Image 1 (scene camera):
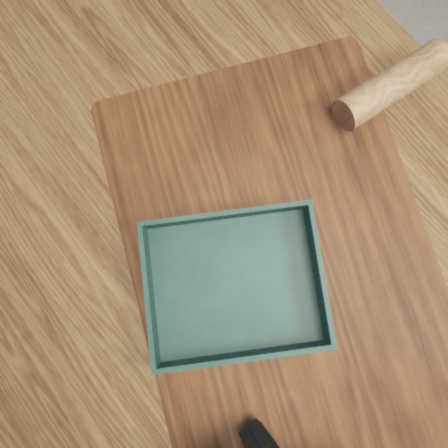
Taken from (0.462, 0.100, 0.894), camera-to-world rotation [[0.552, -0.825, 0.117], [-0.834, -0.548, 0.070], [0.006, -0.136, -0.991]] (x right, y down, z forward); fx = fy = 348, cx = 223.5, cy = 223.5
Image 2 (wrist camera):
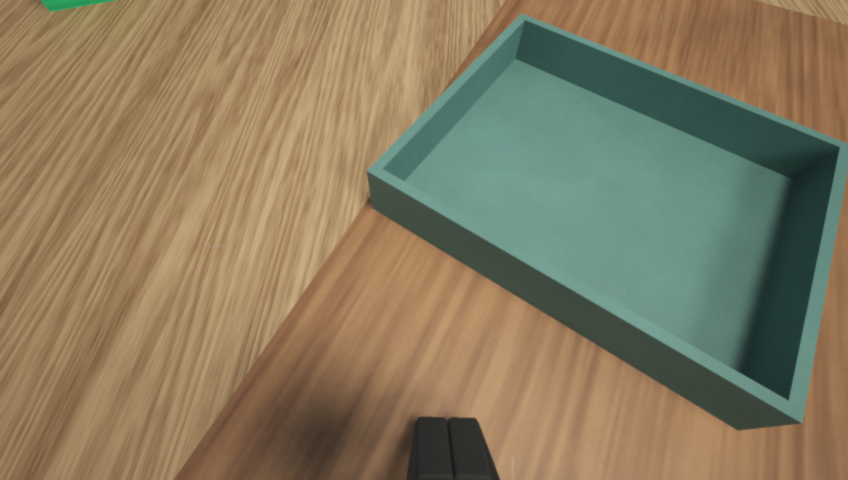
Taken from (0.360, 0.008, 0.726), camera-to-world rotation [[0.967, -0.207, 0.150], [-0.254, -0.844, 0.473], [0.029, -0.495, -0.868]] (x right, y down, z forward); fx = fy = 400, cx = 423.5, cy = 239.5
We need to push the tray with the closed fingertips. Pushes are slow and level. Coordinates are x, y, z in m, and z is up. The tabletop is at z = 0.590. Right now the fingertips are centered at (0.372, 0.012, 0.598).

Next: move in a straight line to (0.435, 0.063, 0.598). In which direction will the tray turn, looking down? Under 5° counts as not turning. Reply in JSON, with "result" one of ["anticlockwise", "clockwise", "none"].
{"result": "none"}

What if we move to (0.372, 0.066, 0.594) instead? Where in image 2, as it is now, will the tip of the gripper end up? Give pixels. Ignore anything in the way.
(403, 278)
